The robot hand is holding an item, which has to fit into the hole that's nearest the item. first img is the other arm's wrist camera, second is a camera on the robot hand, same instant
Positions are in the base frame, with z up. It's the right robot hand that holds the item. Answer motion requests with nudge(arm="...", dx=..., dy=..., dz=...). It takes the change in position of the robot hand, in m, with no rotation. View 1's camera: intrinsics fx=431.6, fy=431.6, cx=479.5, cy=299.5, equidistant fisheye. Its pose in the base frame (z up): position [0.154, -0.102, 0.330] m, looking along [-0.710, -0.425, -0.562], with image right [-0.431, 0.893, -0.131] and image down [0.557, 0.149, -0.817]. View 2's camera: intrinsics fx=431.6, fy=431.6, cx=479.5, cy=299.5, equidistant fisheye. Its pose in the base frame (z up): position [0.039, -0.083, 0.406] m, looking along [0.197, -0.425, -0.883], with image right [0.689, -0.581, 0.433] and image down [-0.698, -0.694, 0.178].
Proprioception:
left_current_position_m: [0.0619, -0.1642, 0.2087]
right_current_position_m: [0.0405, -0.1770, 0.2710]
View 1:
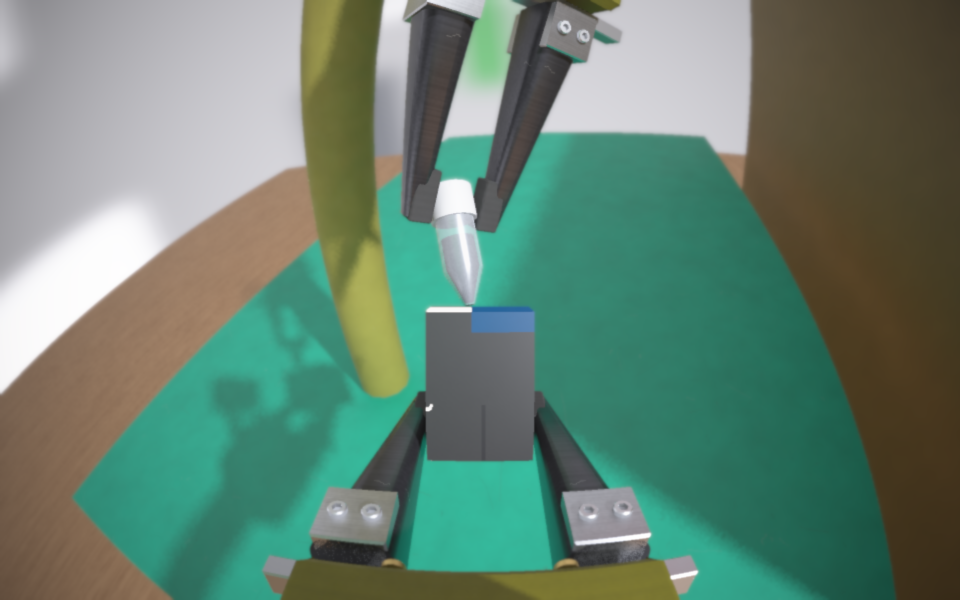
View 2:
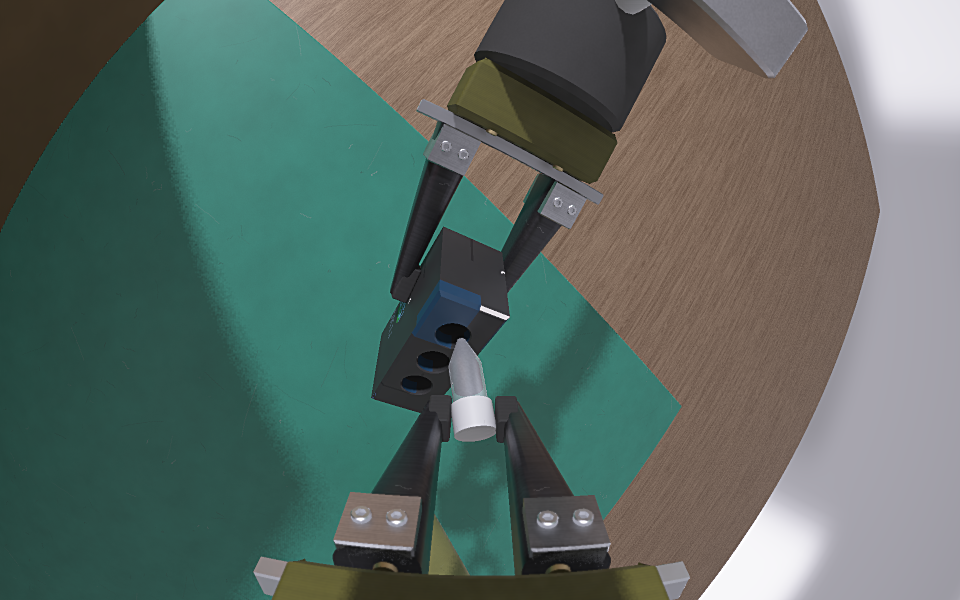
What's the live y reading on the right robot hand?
-0.1770
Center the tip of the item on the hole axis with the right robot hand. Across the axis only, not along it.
nudge(arm="right", dx=-0.0019, dy=0.0029, dz=-0.0008)
